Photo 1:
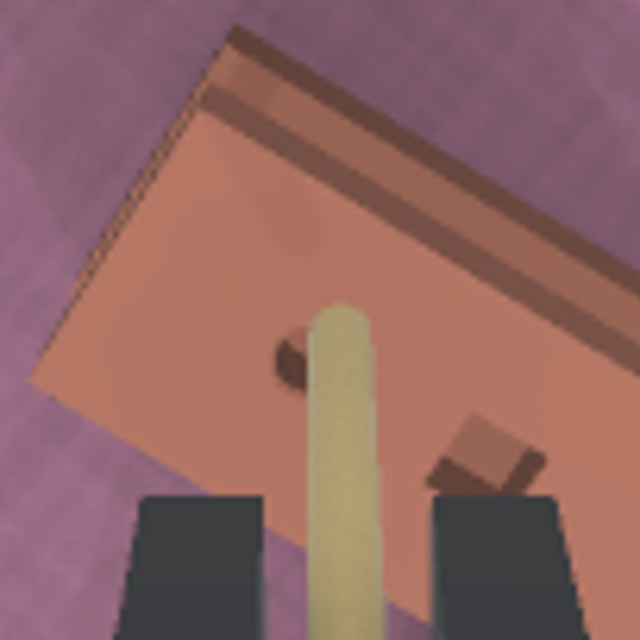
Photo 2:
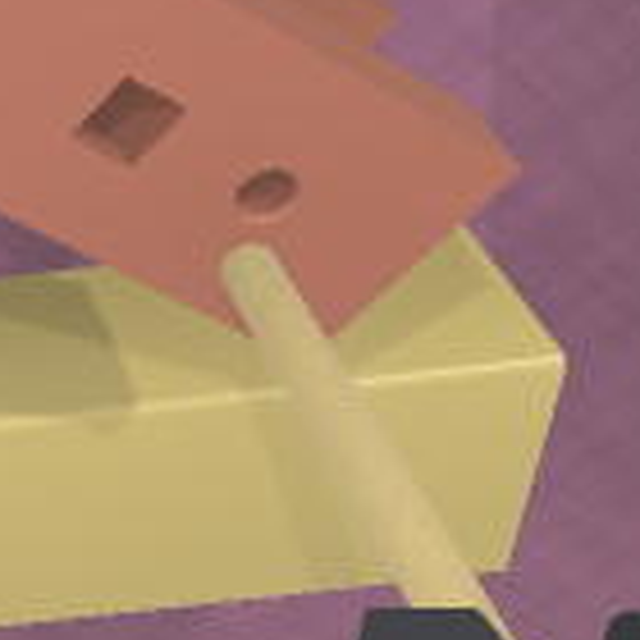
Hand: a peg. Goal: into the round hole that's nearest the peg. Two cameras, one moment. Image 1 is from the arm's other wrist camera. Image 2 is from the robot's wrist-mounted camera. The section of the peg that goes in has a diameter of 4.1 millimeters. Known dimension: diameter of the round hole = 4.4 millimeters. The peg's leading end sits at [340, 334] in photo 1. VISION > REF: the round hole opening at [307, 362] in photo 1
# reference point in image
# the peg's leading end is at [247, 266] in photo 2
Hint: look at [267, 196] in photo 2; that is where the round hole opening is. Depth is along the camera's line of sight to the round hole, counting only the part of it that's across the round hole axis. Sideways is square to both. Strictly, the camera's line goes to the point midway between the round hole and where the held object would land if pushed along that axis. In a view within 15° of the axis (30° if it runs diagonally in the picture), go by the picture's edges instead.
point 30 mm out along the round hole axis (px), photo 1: [275, 527]
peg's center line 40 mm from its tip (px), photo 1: [346, 618]
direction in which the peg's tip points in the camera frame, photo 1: [0.00, -0.28, 0.96]
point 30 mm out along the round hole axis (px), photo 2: [460, 490]
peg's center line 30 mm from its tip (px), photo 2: [419, 554]
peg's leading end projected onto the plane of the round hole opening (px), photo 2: [225, 231]
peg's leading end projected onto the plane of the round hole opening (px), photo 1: [343, 315]
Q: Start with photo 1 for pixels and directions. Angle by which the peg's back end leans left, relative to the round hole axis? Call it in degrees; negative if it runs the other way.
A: -4.0
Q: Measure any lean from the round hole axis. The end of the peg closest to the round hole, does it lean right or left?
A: It leans left.
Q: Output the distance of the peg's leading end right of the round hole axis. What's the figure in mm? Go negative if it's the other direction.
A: 1.8
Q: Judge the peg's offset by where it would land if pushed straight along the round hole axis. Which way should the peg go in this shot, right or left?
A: It should go left.
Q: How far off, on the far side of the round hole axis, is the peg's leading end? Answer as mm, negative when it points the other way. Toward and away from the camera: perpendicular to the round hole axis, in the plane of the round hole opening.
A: -3.7
